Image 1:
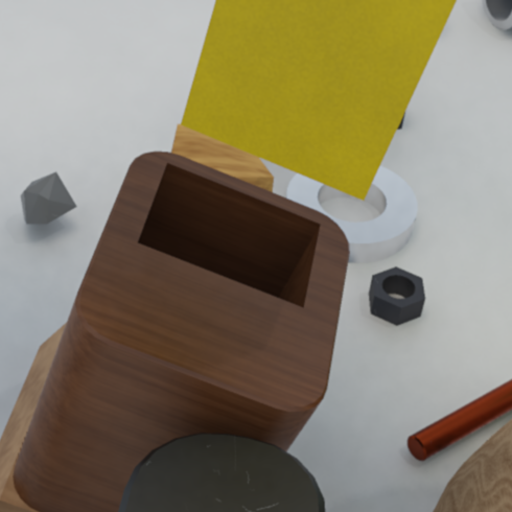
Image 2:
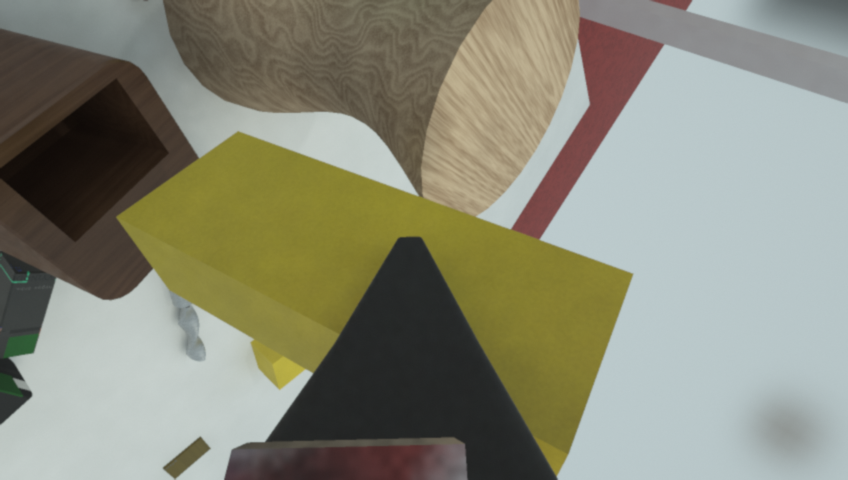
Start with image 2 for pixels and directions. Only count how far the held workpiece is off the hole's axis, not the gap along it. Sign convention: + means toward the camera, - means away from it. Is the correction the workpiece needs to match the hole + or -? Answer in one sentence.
The correction is +.

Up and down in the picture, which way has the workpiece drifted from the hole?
Down

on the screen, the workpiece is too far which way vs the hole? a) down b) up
a

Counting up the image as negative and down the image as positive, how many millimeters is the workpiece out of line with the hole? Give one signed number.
+2 mm

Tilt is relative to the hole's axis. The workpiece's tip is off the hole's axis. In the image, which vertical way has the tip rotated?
Up

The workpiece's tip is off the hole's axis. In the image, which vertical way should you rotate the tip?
Down

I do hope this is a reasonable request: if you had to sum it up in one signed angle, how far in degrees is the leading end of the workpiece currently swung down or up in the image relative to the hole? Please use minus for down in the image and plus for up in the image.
+4°

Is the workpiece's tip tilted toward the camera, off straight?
No.

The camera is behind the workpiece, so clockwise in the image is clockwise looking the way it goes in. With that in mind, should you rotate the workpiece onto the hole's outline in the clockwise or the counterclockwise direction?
Rotate it in the counterclockwise direction.

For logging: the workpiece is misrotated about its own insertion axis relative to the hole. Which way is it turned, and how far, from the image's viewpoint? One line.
clockwise 7 degrees
